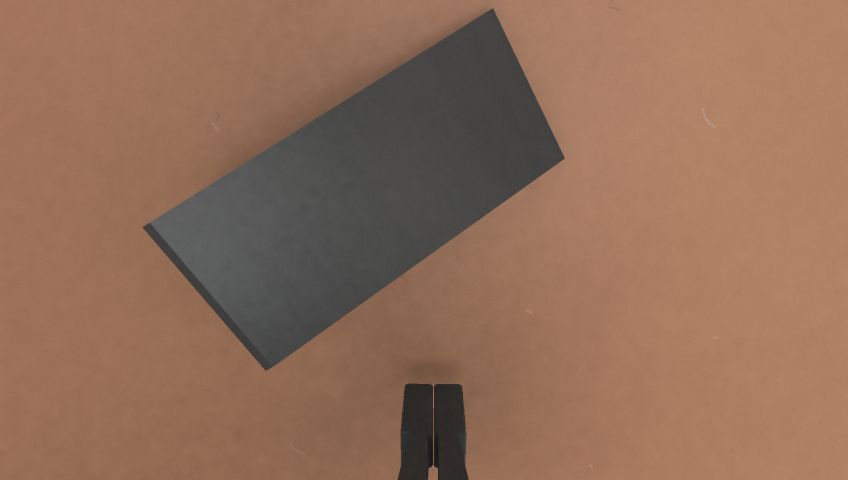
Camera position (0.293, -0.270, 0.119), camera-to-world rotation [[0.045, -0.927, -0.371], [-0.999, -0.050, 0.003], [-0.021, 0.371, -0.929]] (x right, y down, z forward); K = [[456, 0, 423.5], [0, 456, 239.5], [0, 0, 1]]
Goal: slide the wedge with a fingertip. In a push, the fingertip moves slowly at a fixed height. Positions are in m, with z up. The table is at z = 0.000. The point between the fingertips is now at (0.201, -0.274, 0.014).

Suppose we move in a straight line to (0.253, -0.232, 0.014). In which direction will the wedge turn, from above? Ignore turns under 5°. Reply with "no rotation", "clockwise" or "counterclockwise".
clockwise

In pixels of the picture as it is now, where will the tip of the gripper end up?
(273, 225)
